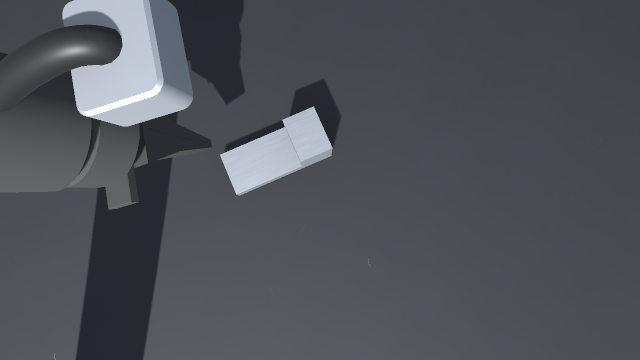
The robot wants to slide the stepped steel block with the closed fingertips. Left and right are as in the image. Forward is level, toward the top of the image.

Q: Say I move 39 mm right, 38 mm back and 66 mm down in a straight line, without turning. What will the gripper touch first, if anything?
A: The stepped steel block
